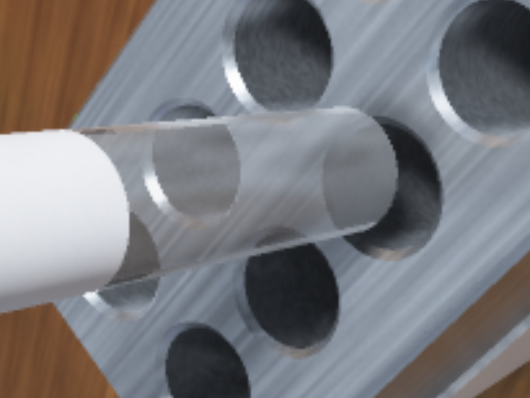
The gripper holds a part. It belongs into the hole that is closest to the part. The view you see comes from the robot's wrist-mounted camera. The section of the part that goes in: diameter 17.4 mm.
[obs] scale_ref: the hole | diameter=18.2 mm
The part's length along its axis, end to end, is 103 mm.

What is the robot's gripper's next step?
Swing the part's back end 4° toward the bottom of the picture and 2° further from the camera, pivoting on its tip. Move the part 3.8 mm toward the bottom of the picture and 1.1 mm nearer to the camera. Then slide it straight in.

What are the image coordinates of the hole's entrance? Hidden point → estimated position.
(380, 189)

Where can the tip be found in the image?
(349, 169)

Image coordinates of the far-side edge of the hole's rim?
(332, 202)

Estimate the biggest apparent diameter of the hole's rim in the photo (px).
129 px

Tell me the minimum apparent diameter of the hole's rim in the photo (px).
103 px

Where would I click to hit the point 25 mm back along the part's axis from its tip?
(230, 188)

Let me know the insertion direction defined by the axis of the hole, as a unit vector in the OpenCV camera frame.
[0.51, -0.22, 0.83]

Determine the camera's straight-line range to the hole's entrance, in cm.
18.4 cm

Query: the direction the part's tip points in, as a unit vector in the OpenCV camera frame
[0.50, -0.15, 0.85]

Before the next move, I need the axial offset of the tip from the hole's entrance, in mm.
4.4 mm

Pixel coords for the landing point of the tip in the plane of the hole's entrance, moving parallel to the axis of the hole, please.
(367, 164)

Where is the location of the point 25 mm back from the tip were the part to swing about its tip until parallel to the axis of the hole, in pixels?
(228, 201)
